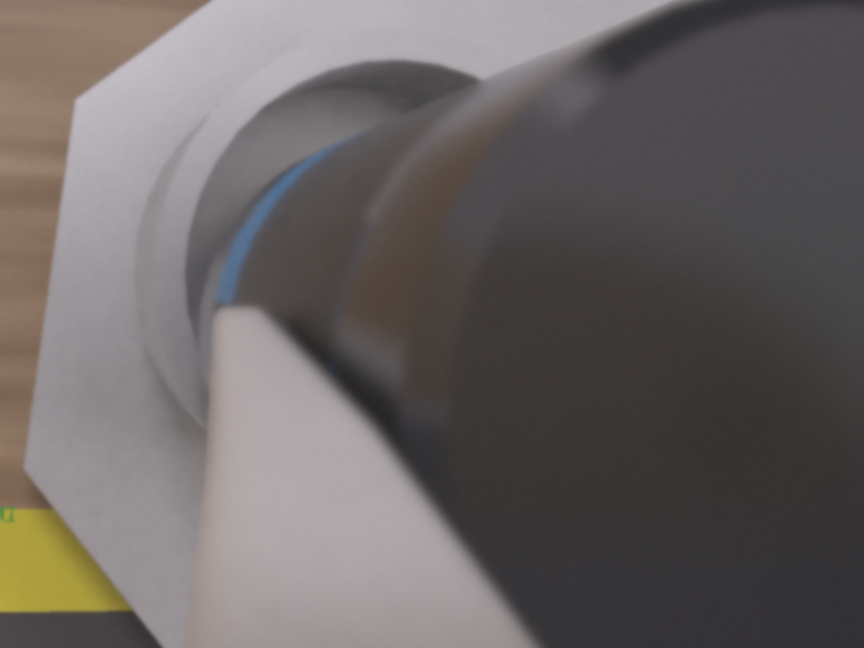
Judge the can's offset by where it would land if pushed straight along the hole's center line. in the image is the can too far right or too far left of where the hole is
too far left
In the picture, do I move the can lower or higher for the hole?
Move it higher in the picture.
